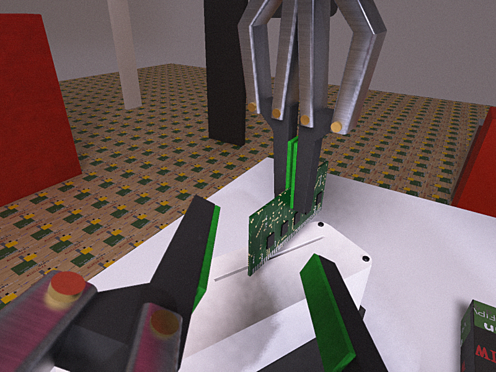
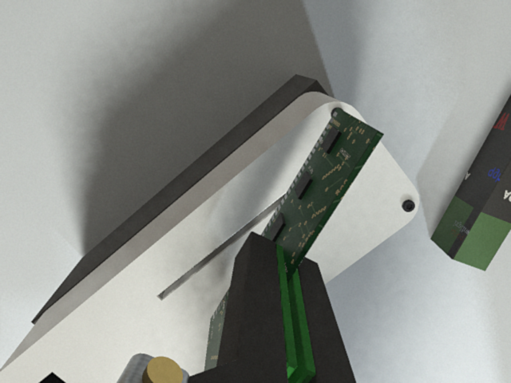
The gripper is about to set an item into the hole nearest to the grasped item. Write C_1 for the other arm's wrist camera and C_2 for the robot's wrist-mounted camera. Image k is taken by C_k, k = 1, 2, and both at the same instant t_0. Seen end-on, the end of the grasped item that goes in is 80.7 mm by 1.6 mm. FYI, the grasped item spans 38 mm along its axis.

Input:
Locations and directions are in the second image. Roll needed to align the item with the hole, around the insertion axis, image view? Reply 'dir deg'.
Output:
cw 21
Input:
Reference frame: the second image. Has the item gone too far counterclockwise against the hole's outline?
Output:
Yes
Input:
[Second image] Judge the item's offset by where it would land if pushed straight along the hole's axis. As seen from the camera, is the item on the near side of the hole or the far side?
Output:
near
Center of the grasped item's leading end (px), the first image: (289, 238)
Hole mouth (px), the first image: (274, 256)
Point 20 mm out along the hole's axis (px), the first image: (276, 229)
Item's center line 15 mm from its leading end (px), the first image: (291, 218)
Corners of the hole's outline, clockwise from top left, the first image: (216, 277), (321, 236), (323, 237), (218, 280)
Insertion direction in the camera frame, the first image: [-0.02, 0.87, 0.49]
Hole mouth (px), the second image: (245, 229)
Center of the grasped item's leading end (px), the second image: (270, 222)
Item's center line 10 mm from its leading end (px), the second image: (273, 235)
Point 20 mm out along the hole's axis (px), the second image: (246, 255)
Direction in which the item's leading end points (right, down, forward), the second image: [-0.03, -0.32, 0.95]
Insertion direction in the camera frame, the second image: [-0.04, -0.31, 0.95]
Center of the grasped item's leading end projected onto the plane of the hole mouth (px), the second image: (268, 211)
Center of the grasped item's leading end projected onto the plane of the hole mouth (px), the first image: (288, 250)
